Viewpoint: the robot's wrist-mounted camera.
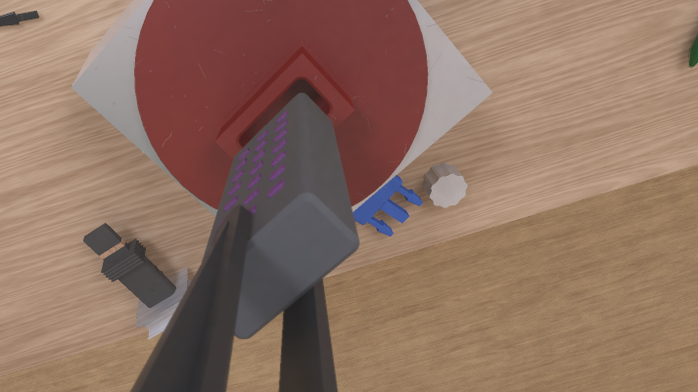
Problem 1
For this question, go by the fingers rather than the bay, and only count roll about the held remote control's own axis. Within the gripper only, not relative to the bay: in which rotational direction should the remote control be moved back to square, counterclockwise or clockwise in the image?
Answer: Counterclockwise

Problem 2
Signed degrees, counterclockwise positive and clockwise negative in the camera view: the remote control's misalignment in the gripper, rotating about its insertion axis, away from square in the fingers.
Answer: -4.8°
